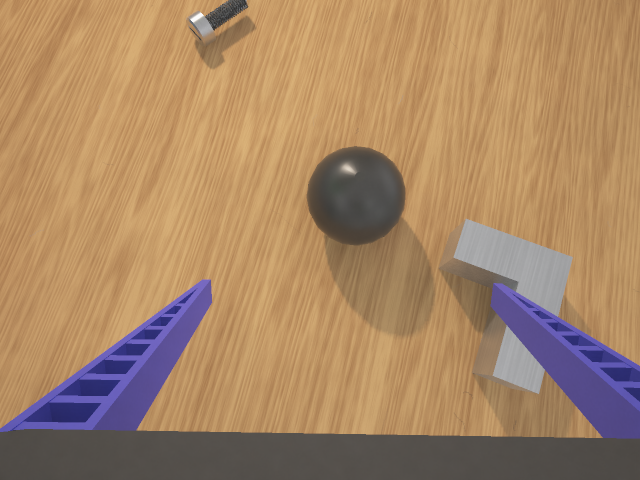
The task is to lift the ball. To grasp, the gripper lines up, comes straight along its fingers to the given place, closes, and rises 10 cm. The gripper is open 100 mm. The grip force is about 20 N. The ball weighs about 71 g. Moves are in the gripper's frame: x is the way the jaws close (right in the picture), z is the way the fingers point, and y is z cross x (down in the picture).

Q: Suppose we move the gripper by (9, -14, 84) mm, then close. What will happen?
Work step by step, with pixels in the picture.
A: Open fingertips: (266, 207) and (453, 209)
Their height above the table: 62 mm
Way in: clear.
Between the pads: nothing. They close 7 mm short of it.
Answer: The fingers miss it, and close on air.

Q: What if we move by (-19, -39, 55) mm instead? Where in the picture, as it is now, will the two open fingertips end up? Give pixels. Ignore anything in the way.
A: (196, 166) and (414, 169)

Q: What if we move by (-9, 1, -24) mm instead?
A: (162, 321) and (491, 326)

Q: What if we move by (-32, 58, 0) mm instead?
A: (138, 427) and (392, 431)

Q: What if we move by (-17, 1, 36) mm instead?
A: (194, 262) and (422, 265)

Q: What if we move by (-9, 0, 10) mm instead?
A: (194, 280) and (456, 283)

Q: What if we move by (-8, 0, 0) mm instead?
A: (190, 291) and (470, 295)

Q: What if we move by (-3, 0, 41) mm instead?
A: (227, 256) and (449, 258)
